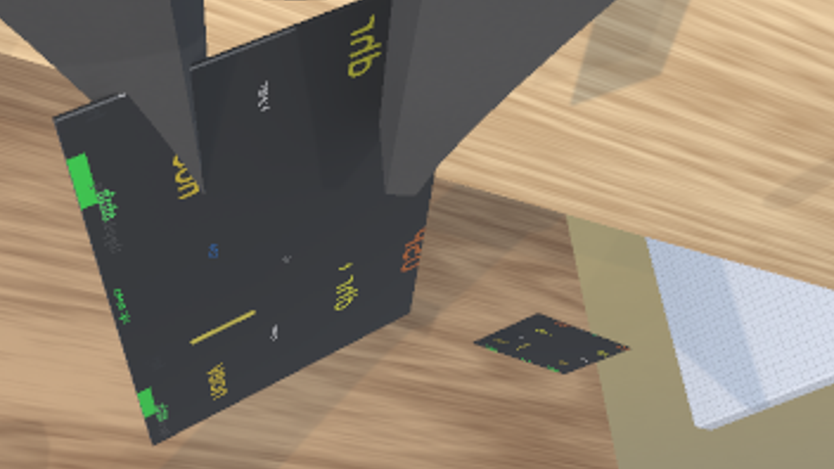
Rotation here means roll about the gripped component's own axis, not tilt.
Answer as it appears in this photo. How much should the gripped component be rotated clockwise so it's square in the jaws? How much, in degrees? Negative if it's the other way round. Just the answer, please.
29

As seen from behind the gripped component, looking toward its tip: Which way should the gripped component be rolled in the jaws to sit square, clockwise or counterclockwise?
Clockwise

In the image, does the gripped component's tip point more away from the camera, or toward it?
Away
